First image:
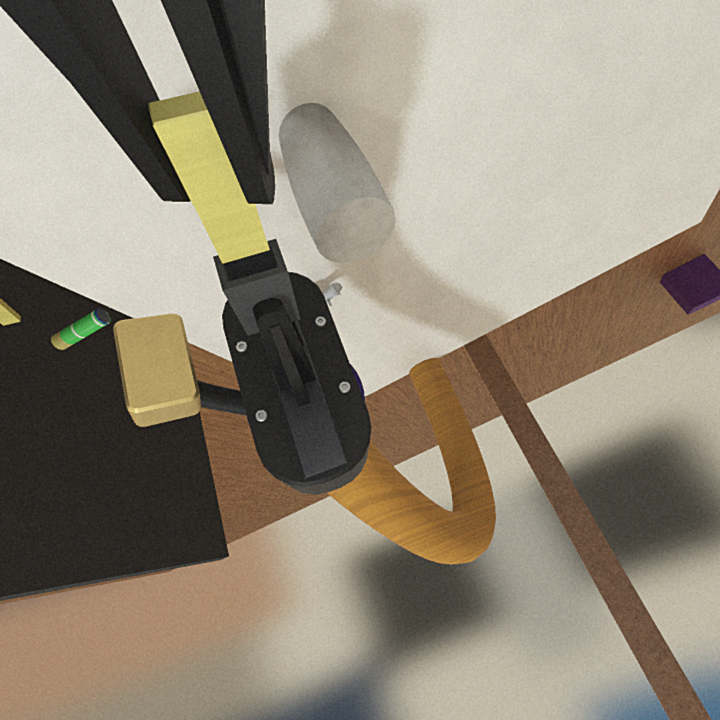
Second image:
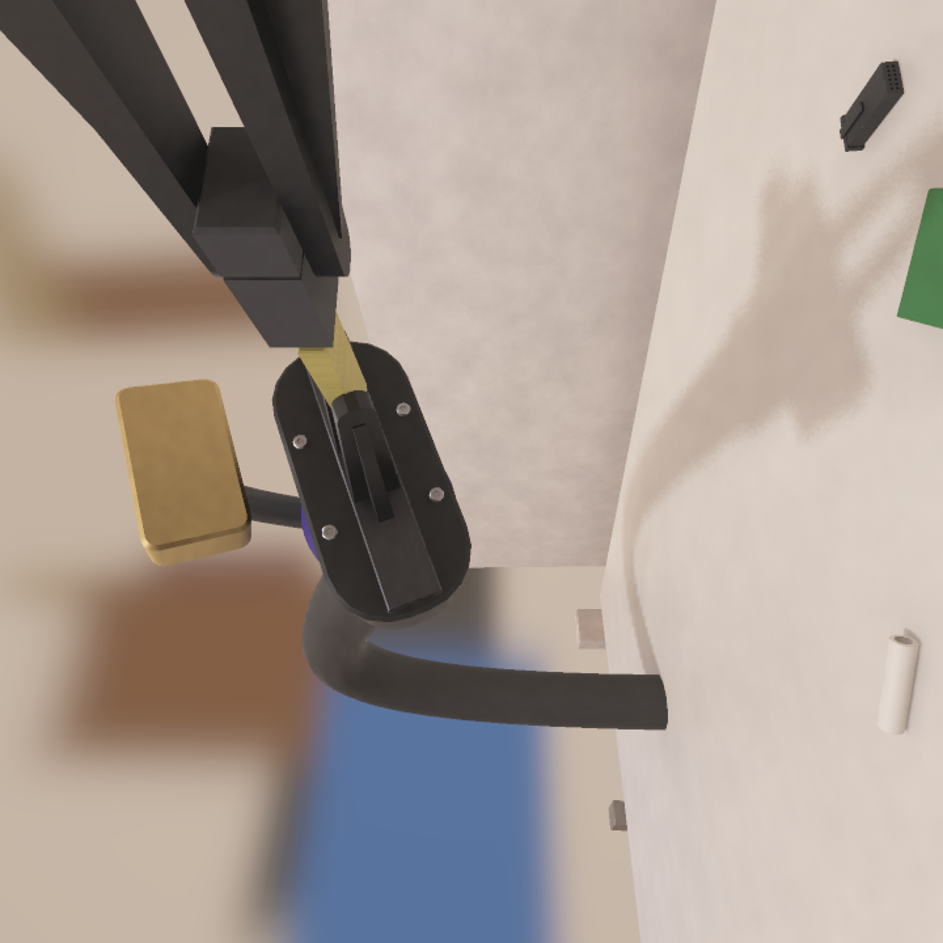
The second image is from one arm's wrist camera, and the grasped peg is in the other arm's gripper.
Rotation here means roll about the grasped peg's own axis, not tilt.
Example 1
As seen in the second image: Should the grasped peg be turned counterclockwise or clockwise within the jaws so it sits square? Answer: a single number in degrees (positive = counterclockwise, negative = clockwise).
21

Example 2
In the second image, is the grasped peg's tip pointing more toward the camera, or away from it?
Toward

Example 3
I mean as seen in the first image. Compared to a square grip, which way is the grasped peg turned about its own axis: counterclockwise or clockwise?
Counterclockwise
